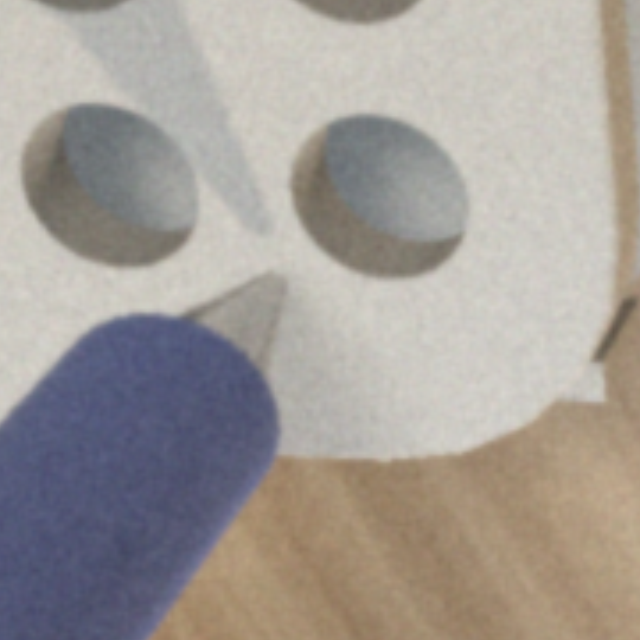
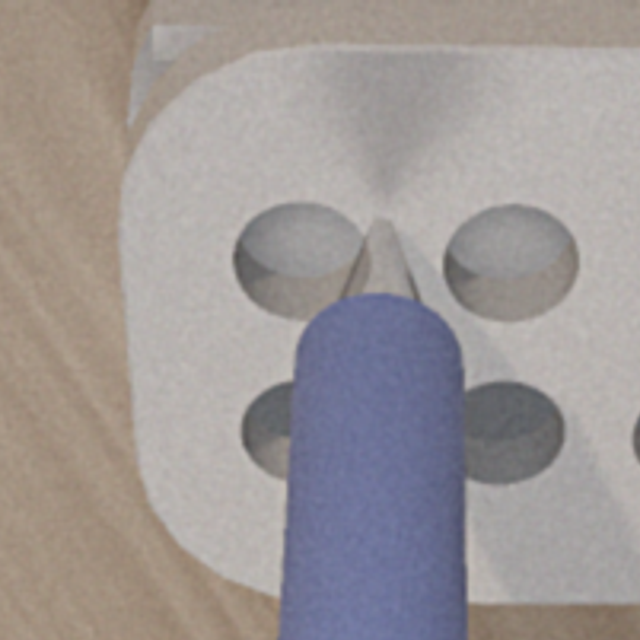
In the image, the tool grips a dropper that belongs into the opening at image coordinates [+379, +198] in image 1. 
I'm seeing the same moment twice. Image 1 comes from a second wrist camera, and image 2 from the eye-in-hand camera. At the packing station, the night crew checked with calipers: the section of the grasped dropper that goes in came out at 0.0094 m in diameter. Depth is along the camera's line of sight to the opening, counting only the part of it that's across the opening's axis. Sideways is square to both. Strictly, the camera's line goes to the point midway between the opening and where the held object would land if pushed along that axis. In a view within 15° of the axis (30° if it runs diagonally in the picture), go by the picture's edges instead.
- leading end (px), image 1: (273, 284)
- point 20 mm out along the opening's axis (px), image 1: (266, 330)
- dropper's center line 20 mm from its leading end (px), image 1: (157, 426)
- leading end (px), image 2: (382, 228)
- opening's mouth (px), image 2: (302, 262)
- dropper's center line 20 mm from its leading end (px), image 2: (378, 378)
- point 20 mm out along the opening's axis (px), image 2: (300, 411)
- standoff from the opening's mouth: 3 mm
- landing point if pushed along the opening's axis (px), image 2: (381, 209)
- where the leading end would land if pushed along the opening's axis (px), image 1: (288, 267)
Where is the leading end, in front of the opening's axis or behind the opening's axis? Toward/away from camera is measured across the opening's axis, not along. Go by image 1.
behind
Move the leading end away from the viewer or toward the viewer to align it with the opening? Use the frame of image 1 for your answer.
toward
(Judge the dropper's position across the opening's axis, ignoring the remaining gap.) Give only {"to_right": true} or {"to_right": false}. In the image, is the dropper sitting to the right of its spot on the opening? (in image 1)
{"to_right": false}
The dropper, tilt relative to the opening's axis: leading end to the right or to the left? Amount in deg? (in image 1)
1 degree left
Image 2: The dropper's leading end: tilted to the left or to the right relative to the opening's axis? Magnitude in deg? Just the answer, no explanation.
2 degrees right
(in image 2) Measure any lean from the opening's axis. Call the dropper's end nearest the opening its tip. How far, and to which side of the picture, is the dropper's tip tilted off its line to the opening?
2° to the right
